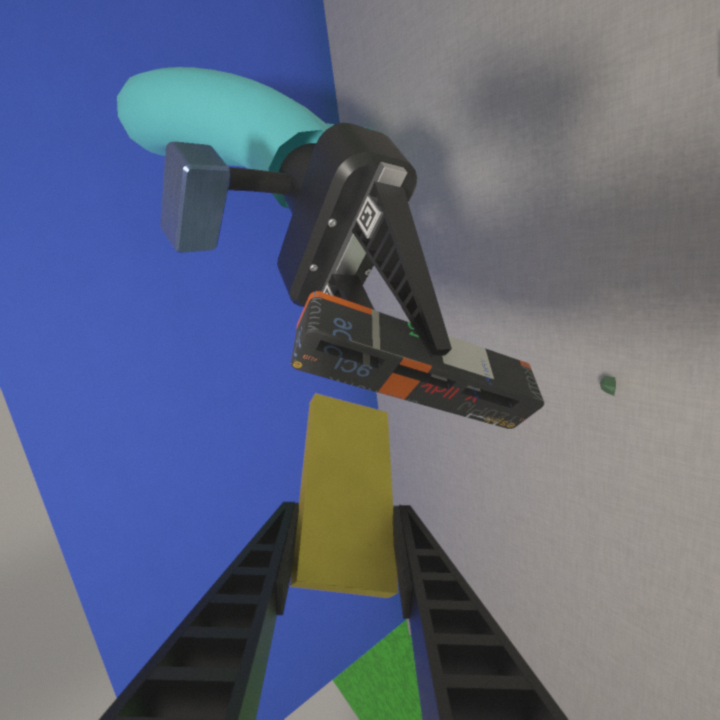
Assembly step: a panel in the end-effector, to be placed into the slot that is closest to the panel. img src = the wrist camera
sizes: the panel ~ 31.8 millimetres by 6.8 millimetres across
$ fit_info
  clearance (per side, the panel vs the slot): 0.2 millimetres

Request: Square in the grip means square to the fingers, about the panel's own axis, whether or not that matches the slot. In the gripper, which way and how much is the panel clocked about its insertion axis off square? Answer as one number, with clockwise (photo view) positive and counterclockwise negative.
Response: 21°
